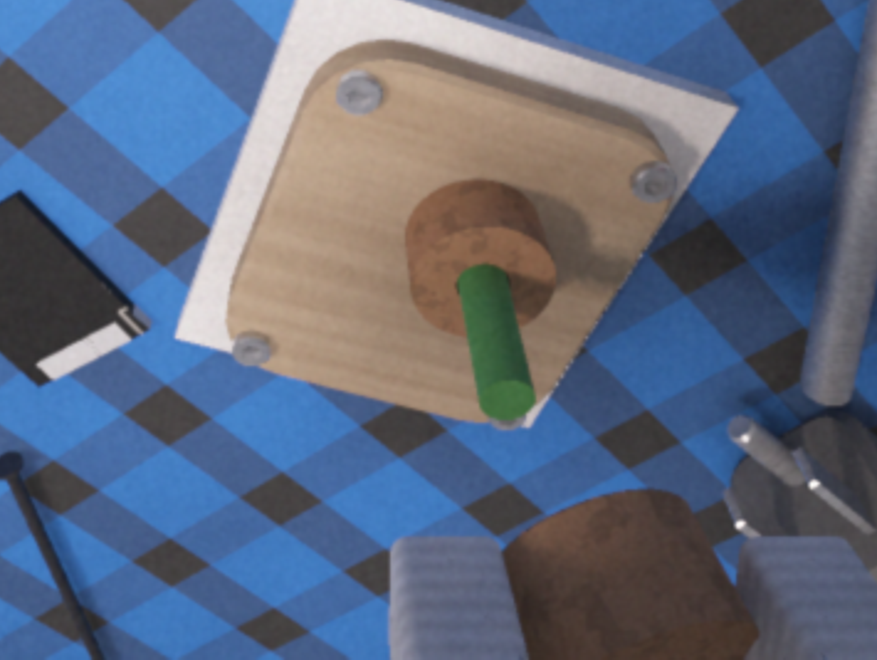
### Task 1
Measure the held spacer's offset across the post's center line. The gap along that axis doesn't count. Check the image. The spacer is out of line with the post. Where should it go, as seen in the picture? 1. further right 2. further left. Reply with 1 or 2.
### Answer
2
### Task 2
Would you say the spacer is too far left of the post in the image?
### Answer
No
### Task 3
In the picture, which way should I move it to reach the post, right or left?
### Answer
left
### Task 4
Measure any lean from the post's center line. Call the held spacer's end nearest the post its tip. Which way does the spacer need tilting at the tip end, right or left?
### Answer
Right
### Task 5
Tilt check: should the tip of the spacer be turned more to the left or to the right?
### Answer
right
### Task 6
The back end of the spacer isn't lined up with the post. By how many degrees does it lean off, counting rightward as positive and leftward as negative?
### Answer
+11°
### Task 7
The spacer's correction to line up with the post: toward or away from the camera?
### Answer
Away
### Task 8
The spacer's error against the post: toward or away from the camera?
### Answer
Toward
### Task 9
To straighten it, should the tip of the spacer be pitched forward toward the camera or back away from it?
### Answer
The tip should be pitched back away from the camera.
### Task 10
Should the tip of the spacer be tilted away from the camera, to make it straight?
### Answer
Yes
